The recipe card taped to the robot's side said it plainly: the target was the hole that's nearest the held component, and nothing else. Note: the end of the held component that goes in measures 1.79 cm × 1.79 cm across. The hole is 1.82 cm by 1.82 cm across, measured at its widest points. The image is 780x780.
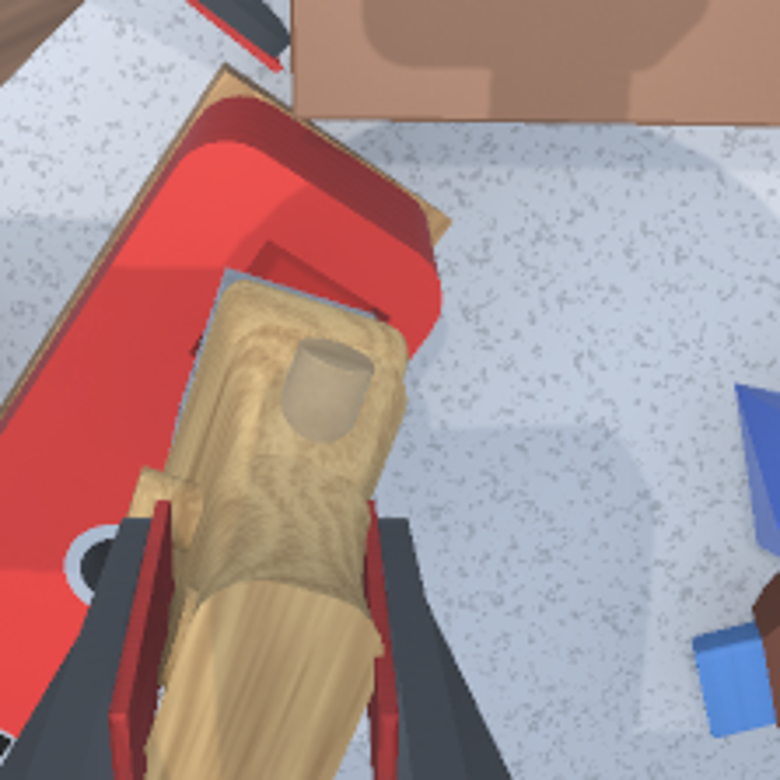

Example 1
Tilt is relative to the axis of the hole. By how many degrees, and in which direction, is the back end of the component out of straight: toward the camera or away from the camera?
3°, toward the camera
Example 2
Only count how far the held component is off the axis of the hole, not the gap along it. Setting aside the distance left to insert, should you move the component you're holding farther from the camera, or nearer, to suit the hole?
Farther
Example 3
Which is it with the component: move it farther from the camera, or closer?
Move it farther from the camera, 1.0 mm.
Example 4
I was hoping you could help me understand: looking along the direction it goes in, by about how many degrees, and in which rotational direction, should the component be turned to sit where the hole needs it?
15° clockwise
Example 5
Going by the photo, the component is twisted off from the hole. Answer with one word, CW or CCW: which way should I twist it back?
CW
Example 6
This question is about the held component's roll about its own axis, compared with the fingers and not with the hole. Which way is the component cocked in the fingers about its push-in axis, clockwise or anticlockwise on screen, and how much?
clockwise, 19°
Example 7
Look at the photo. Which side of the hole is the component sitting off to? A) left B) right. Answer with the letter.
A
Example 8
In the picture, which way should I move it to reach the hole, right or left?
right
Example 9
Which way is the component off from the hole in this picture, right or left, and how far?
Left, 1.3 mm
